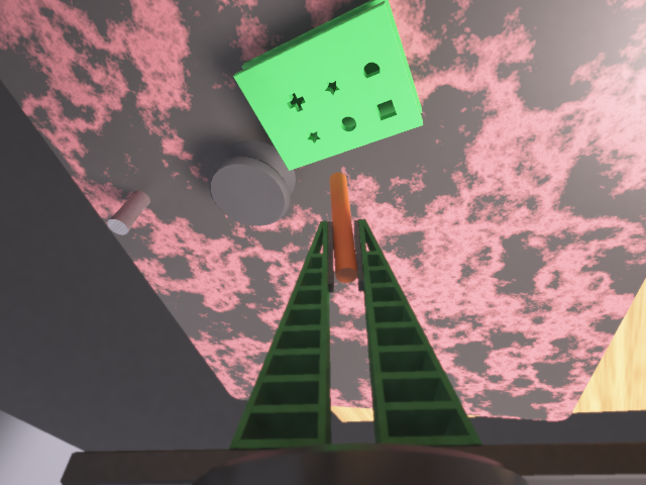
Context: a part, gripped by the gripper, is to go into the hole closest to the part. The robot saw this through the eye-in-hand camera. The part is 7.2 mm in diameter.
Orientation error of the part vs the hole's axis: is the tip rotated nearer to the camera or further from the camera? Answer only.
Further
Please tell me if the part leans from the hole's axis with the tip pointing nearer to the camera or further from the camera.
Further
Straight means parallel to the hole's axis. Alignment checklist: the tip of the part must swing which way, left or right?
right
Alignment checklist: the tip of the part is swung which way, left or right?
left
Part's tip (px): (338, 179)
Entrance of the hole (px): (348, 124)
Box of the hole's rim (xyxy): [340, 116, 356, 131]
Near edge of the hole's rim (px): (350, 116)
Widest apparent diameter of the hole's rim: 16 px
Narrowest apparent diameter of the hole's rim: 15 px
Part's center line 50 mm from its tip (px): (345, 265)
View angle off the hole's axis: 27 degrees
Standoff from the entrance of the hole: 49.7 mm
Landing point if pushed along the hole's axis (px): (349, 124)
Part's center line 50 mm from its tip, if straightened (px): (319, 265)
